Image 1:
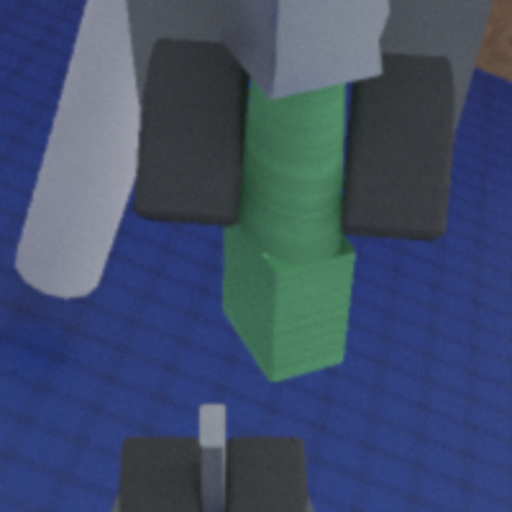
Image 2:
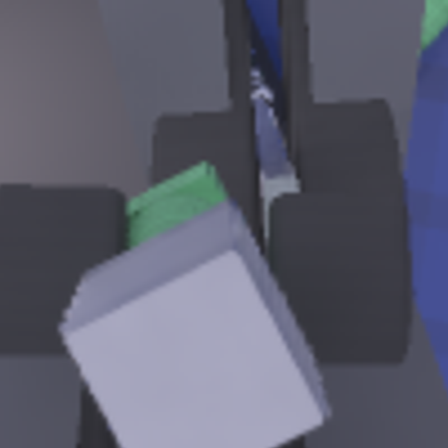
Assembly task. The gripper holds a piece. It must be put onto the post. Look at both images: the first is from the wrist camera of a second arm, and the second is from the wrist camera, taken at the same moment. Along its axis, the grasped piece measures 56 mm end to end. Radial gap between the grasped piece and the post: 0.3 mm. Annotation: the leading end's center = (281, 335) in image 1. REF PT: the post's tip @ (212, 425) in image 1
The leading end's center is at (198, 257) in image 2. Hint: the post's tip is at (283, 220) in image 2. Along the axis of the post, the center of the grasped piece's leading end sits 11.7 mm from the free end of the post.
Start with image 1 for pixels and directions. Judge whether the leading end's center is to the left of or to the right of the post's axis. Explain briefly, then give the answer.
Leading end at (281, 335), post at (212, 425)
Gap along the axis ≈ 11.7 mm
Pushed straight on, it lands at (277, 422)
Its miss has a component of 64.9 px to the right
Scale that way ≈ 9.47 px/mm
Offset = 64.9 / 9.47 = 6.9 mm
Answer: right

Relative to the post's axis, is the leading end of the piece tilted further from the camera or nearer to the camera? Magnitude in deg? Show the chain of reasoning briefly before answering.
Leading end at (281, 335)
30 mm back along its center line: (298, 70)
If it were straight, that would be at (293, 58)
The difference has a component of 11.3 px nearer to the camera
At about 5.59 px/mm, that's 11.3 / 5.59 = 2.0 mm
Its tail end leans asin(2.0 / 30) = 4° that way, so its leading end points further from the camera
Answer: further, 4°

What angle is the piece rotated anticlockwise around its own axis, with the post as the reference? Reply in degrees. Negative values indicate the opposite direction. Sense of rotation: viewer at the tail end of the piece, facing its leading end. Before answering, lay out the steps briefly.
Across its leading end, its midline runs from (244, 346) to (317, 325)
Matched to the post, that would run from (241, 335) to (321, 336)
So it's rolled about 23° anticlockwise
Answer: 23

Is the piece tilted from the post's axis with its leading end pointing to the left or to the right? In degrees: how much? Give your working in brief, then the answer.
Leading end at (281, 335)
30 mm back along its center line: (298, 70)
If it were straight, that would be at (293, 58)
The difference has a component of 4.9 px to the right
At about 11.84 px/mm, that's 4.9 / 11.84 = 0.4 mm
Its tail end leans asin(0.4 / 30) = 1° that way, so its leading end points to the left
Answer: left, 1°

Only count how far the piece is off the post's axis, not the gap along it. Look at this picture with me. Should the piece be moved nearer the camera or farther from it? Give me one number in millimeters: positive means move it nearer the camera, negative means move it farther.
+0.6 mm

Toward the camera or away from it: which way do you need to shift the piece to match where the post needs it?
Toward

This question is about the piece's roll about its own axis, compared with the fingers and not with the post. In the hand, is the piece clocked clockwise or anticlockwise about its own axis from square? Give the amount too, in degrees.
anticlockwise, 29°
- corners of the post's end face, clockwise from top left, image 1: (200, 404), (225, 404), (225, 446), (199, 446)
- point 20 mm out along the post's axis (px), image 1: (212, 269)
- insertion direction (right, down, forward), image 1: [0.00, 0.74, 0.67]
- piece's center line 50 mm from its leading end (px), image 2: (195, 360)
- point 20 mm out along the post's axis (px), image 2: (297, 265)
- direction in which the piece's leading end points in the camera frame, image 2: [-0.01, -0.09, 1.00]
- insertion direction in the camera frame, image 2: [-0.03, -0.16, 0.99]
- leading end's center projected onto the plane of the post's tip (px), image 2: (195, 231)

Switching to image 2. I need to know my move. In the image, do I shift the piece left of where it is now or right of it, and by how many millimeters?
Right of it, 6.8 mm
